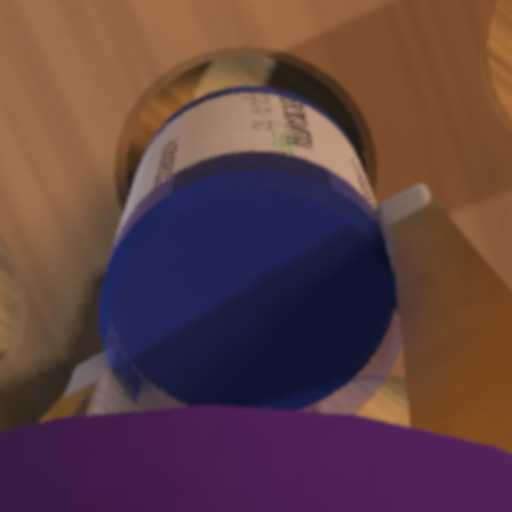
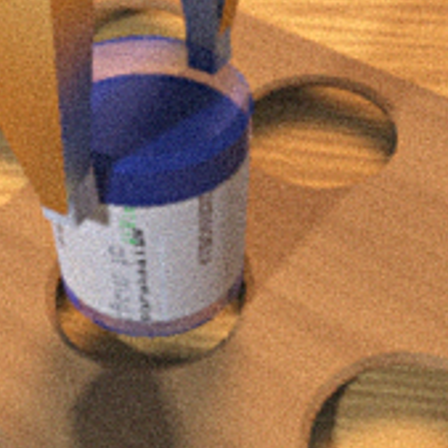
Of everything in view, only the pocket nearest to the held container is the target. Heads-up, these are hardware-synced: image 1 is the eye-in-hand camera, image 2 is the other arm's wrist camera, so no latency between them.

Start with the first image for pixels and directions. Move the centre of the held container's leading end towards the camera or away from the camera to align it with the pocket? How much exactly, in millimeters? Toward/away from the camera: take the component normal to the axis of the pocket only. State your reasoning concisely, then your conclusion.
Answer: The first image: leading end at (250, 191), pocket at (246, 175)
The second image: leading end at (154, 271), pocket at (150, 284)
Let g be the gap along the axis, d the offset away from the first image's camera, and s the offset to the right in the first image
s ≈ 1.0 mm
In the first image it looks 3.0 mm out along the axis: 0.34 g + 0.94 d - 0.01 s = 3.0
In the second image it looks 2.9 mm out along the axis: 0.63 g - 0.74 d + 0.23 s = 2.9
Solving: g = 5.6 mm, d = 1.2 mm
=> 1.2 mm towards
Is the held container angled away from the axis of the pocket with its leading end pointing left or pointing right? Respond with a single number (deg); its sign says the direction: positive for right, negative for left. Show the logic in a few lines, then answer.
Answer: Leading end at (250, 191)
30 mm back along its center line: (253, 260)
If it were straight, that would be at (245, 262)
The difference has a component of 7.8 px right
At about 6.61 px/mm, that's 7.8 / 6.61 = 1.2 mm
Its tail end leans asin(1.2 / 30) = 2° that way, so its leading end points left
=> -2
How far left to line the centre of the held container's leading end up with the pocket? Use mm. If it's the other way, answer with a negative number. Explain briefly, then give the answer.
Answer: Leading end at (250, 191), pocket at (246, 175)
Gap along the axis ≈ 5.6 mm
Pushed straight in, it lands at (251, 181)
Its miss has a component of 5.1 px right
Scale that way ≈ 5.3 px/mm
Offset = 5.1 / 5.3 = 1.0 mm
=> +1.0
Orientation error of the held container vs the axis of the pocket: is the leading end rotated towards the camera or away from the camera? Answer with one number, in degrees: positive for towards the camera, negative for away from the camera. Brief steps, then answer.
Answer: If it were straight, the held container would be seen about 21° from end-on
It's seen about 20° from end-on
Its tail end leans 21 - 20 = 1° towards the camera, so its leading end points away from the camera
=> -1
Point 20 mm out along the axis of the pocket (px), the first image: (242, 215)
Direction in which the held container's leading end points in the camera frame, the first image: [-0.08, -0.24, 0.97]
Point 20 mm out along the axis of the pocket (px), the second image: (142, 226)
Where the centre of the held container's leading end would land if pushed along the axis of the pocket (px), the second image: (155, 286)
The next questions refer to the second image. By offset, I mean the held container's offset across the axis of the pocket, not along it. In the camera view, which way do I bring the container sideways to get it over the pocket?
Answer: To the left
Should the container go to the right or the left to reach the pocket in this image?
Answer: The left
